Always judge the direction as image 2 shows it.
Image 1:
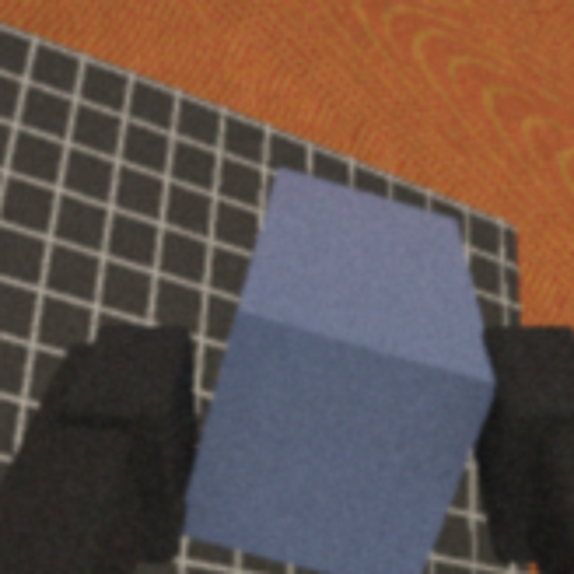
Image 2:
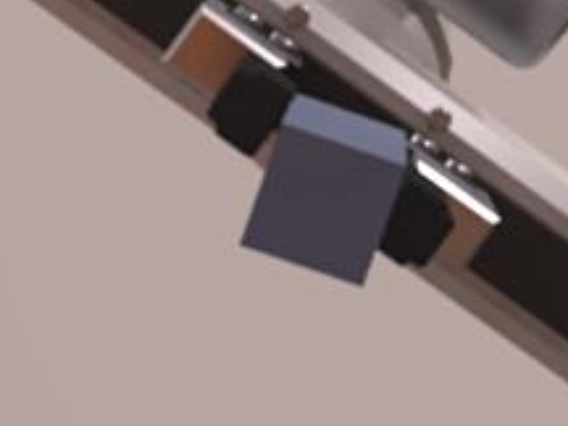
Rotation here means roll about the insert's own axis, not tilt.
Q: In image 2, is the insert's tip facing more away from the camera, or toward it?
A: Toward

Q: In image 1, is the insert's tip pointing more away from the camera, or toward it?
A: Away

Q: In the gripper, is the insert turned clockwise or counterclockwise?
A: Counterclockwise

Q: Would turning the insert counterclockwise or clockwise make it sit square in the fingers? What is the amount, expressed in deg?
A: 17° clockwise
